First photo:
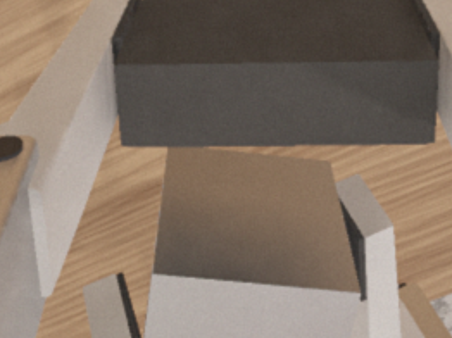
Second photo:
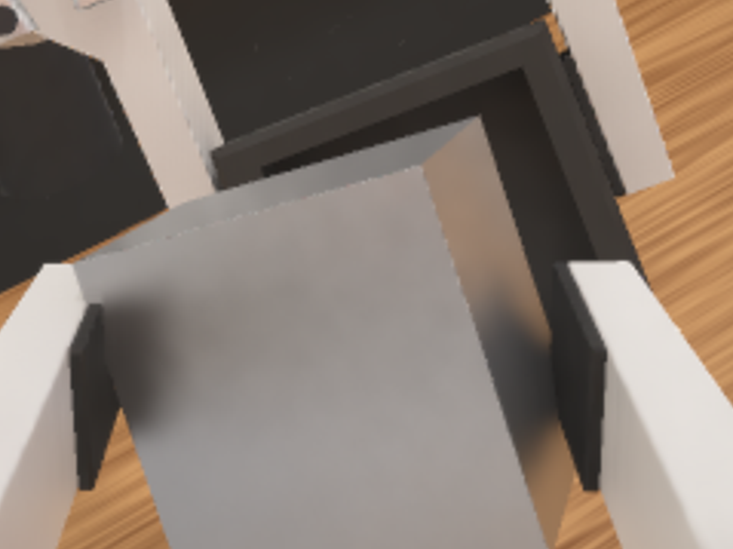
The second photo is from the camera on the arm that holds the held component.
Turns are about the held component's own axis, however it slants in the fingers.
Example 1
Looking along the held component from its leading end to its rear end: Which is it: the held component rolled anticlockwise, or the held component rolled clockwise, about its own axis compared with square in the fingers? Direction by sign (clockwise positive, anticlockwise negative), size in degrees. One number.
+19
